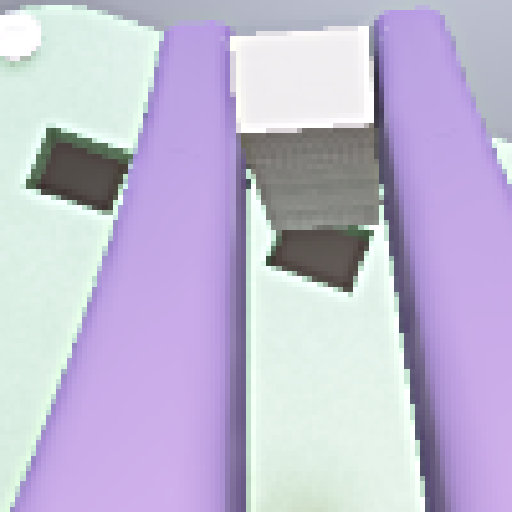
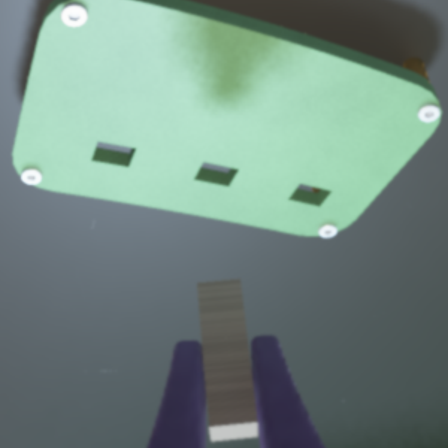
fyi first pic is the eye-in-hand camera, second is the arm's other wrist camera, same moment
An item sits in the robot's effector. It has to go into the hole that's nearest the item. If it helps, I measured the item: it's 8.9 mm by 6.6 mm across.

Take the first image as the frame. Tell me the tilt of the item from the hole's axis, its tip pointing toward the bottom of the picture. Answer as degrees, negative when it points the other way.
-4
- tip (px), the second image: (219,289)
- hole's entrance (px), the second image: (216,174)
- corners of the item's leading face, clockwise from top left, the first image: (266,153), (376,145), (382,223), (271,232)
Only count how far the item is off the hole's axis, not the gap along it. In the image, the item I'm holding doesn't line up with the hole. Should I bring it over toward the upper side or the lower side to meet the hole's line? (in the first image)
upper
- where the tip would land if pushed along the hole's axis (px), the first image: (329,288)
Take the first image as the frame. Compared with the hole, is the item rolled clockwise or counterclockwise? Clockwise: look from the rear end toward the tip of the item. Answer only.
counterclockwise
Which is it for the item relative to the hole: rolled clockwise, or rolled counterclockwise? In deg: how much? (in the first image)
counterclockwise, 23 degrees
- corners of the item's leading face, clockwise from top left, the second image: (196,282), (240,278), (240,296), (198,300)
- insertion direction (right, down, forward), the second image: [-0.09, -0.91, 0.39]
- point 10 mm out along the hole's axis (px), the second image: (218,206)
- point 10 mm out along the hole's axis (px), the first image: (317,221)
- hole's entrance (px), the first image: (319,248)
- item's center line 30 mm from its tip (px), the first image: (304,89)
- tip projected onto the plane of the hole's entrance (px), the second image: (212,163)
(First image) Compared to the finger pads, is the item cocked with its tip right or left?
right
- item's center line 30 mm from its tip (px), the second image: (232,421)
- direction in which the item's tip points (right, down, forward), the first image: [-0.03, 0.24, 0.97]
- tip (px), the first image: (324,188)
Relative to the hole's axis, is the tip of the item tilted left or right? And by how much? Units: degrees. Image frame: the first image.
right, 2 degrees
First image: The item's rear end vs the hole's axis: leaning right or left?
left
